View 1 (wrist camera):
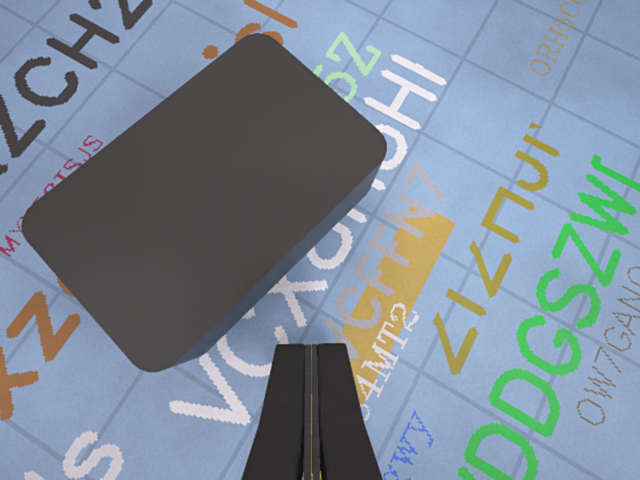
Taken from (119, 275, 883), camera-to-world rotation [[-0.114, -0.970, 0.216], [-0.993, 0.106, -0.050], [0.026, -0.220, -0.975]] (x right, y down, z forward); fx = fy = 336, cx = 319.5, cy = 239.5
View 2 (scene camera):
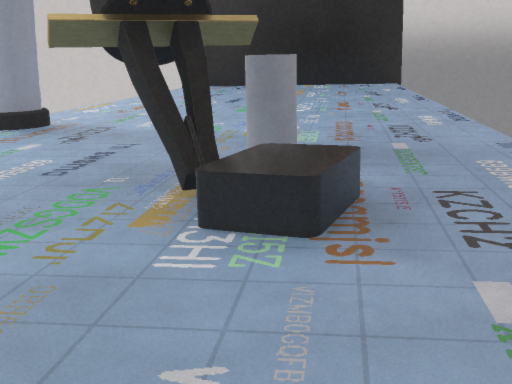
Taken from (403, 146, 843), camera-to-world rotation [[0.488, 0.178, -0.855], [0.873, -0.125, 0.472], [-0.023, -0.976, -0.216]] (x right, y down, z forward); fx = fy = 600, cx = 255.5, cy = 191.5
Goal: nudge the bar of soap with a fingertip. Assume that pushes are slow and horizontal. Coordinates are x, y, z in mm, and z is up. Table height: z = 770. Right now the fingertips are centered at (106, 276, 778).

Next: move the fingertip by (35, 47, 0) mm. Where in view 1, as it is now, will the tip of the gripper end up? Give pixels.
(150, 265)

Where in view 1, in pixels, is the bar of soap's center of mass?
(224, 198)

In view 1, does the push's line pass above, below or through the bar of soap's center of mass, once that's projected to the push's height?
Below it

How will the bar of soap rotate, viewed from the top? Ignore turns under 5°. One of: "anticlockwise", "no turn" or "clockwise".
clockwise
